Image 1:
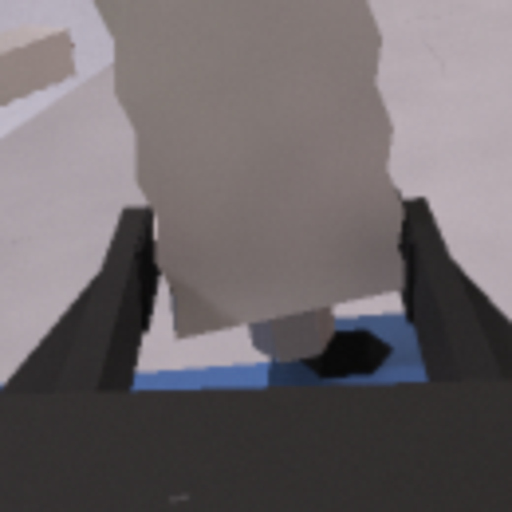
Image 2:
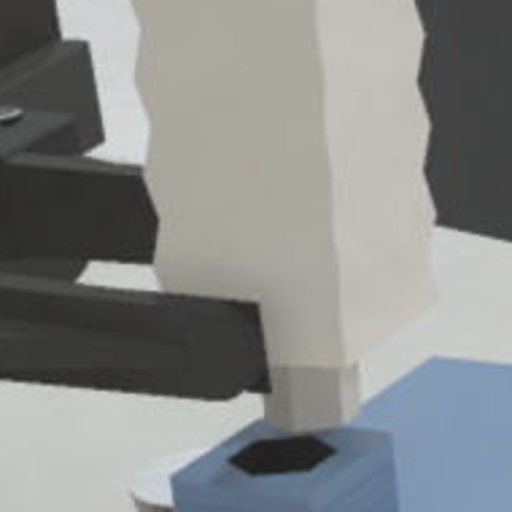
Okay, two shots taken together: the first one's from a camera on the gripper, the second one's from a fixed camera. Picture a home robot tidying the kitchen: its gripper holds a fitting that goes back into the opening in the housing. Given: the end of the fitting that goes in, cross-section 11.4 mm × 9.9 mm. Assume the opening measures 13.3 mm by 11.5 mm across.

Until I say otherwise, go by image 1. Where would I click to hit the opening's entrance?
[345, 353]
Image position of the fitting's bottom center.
[295, 340]
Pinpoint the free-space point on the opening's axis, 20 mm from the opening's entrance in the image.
[334, 218]
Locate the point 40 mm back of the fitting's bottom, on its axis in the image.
[241, 56]
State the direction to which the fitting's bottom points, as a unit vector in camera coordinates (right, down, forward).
[0.17, 0.90, 0.41]
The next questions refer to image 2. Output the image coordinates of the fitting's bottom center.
[313, 418]
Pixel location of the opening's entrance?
[282, 455]
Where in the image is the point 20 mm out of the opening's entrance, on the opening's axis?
[262, 290]
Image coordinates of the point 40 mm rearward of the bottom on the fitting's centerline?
[284, 74]
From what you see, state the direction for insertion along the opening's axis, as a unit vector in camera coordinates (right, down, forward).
[0.08, 0.91, 0.41]
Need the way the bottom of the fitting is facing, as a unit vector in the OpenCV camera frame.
[0.06, 0.94, 0.34]
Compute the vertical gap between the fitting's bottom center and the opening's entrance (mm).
2.2 mm
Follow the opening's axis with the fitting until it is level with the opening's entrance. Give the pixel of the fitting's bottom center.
[315, 436]
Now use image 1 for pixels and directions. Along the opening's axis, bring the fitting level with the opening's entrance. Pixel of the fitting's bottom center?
[296, 354]
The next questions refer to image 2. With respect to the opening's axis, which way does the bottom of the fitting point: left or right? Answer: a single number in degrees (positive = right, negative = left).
-1
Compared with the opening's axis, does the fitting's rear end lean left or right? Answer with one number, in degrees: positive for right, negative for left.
1
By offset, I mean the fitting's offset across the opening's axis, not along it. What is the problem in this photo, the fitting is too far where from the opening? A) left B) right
B
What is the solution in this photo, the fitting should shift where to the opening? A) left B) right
A
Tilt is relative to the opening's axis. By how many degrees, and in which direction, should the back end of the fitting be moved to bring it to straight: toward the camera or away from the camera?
4°, toward the camera
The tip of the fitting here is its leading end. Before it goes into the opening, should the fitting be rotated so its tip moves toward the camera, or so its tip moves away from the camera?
It should be rotated so its tip moves away from the camera.
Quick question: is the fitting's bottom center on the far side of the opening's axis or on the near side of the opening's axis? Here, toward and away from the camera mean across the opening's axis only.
Far side
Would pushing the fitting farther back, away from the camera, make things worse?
Yes
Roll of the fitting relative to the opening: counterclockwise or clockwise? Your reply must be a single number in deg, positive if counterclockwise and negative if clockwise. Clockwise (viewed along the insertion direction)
9
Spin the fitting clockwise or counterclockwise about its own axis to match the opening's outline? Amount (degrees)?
Clockwise, 9°
